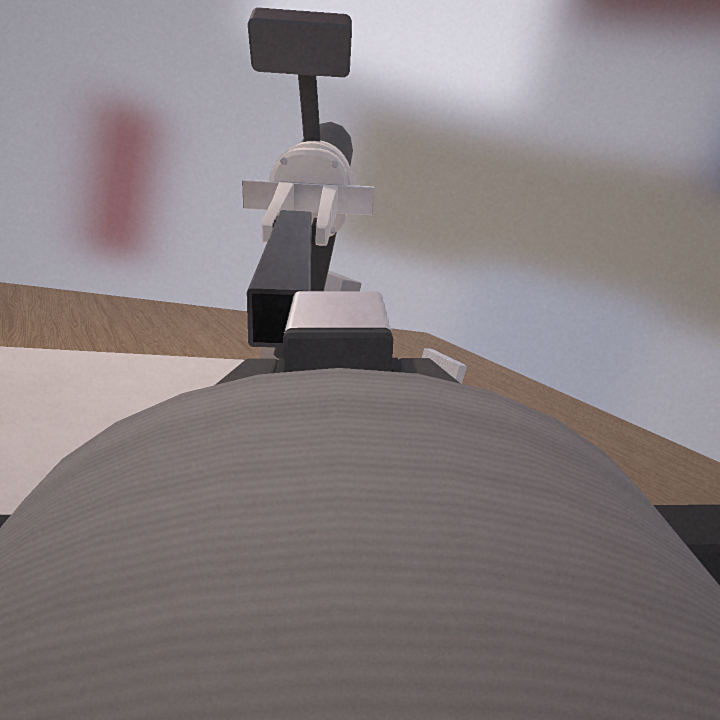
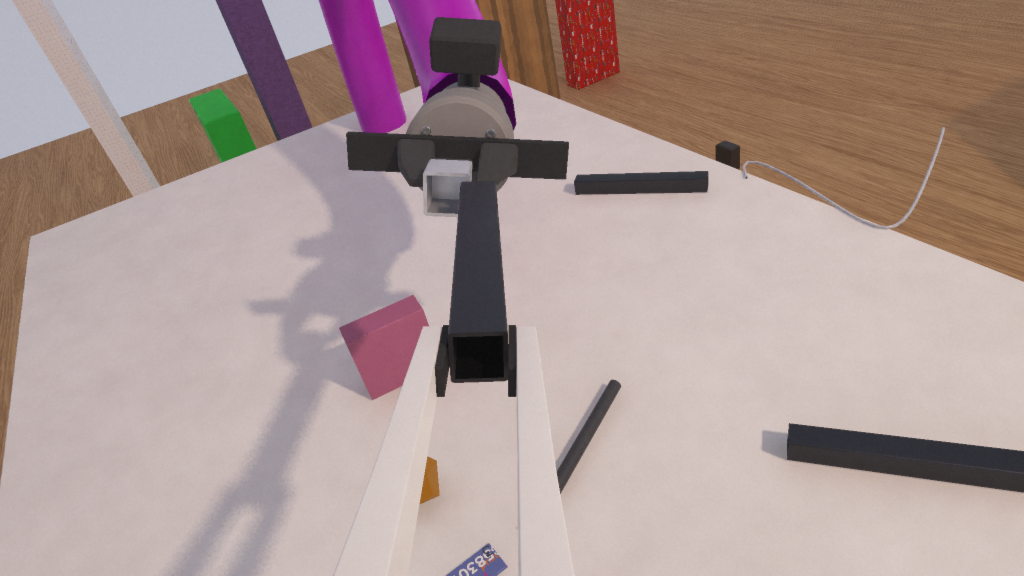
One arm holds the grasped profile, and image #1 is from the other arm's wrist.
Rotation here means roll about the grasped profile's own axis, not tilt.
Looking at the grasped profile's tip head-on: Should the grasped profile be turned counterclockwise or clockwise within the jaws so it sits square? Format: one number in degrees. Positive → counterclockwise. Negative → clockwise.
0
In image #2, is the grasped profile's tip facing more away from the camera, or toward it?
away
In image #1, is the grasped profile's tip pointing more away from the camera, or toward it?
toward
